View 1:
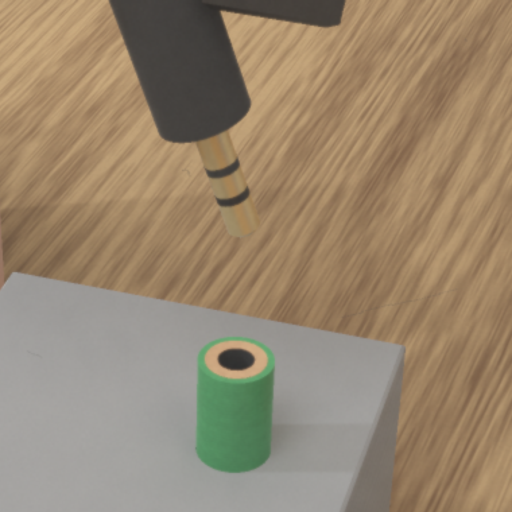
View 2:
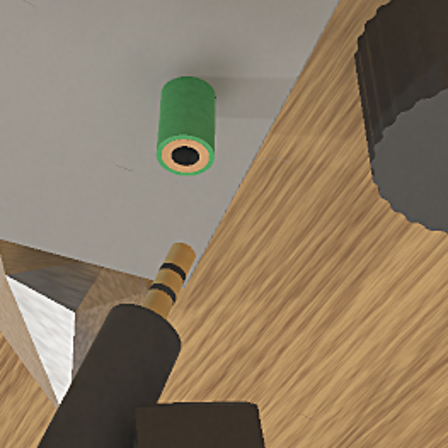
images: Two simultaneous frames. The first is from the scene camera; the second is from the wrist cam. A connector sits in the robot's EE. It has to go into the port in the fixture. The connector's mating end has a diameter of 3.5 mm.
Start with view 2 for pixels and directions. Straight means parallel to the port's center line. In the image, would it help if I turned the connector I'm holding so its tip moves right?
No
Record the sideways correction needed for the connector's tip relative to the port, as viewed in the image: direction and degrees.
Left, 19°
